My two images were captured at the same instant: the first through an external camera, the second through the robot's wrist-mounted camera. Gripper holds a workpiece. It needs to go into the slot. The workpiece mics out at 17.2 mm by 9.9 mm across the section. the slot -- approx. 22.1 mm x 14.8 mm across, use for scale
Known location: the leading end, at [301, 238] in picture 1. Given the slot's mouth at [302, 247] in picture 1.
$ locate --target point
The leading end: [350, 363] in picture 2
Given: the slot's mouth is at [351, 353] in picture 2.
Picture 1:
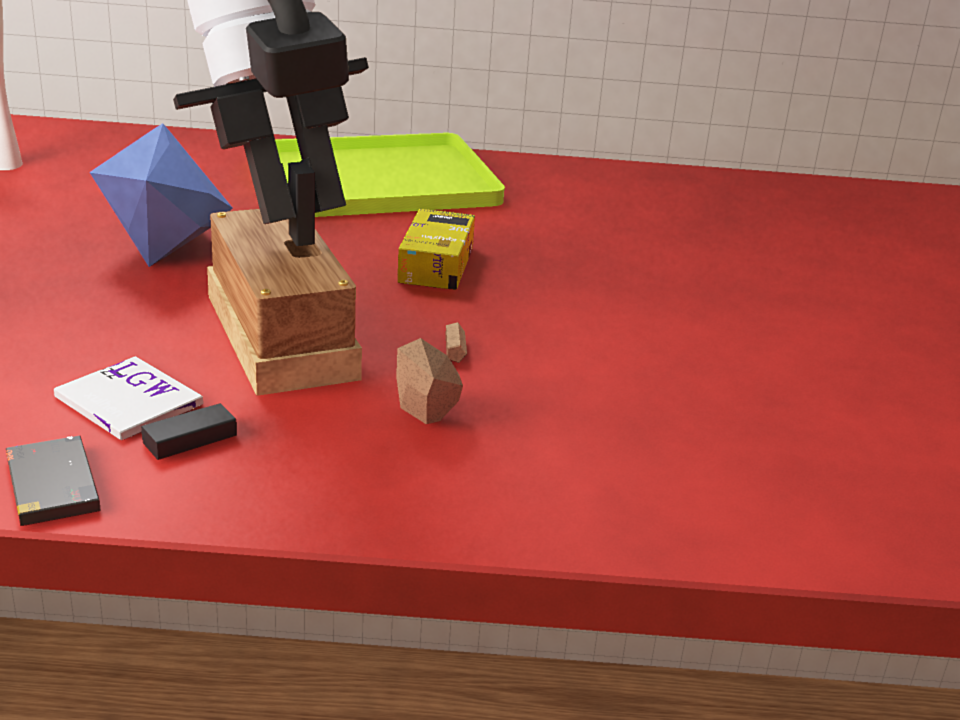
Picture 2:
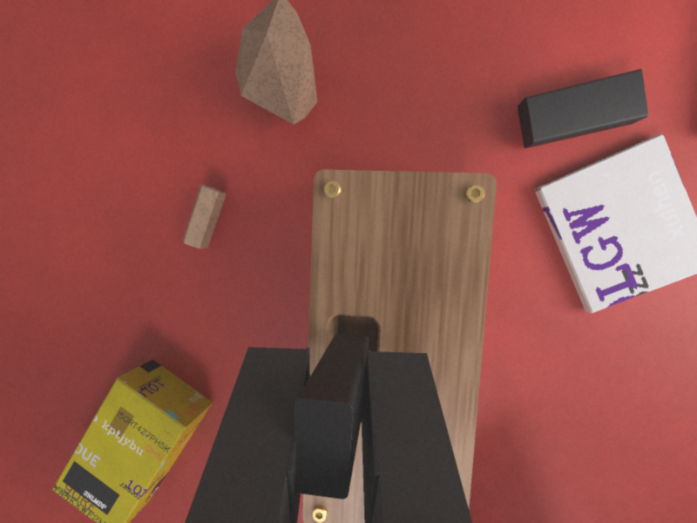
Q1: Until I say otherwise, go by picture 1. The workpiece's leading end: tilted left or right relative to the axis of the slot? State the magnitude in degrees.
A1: 0.0°
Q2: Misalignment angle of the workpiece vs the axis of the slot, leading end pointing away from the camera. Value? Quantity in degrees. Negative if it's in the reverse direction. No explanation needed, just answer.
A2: 0.0
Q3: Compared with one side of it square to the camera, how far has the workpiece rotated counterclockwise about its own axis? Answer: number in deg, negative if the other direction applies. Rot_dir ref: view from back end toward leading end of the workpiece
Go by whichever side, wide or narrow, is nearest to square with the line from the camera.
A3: +15.2
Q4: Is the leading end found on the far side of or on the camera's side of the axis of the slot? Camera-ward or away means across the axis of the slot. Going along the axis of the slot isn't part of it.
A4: Far side
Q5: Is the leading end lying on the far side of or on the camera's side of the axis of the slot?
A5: Far side
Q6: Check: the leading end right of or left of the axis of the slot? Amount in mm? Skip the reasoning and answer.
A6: 0.5 mm left
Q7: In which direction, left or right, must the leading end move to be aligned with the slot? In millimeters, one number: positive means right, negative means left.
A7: +0.5
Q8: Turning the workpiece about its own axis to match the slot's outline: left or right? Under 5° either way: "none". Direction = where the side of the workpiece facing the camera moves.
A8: none
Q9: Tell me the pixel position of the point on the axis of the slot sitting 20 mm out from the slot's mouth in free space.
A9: [302, 212]
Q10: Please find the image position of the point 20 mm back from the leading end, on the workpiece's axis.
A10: [301, 202]
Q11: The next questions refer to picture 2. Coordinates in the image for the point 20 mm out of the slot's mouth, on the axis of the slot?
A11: [341, 382]
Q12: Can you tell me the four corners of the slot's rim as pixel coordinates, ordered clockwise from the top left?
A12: [328, 314], [379, 318], [375, 391], [325, 387]
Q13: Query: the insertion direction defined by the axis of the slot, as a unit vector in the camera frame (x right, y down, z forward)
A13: [0.12, -0.09, 0.99]
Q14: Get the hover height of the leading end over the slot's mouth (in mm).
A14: 4.4
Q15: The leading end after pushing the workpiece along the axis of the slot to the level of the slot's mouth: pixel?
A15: [351, 358]
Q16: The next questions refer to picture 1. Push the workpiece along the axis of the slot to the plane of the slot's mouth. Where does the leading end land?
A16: [301, 246]
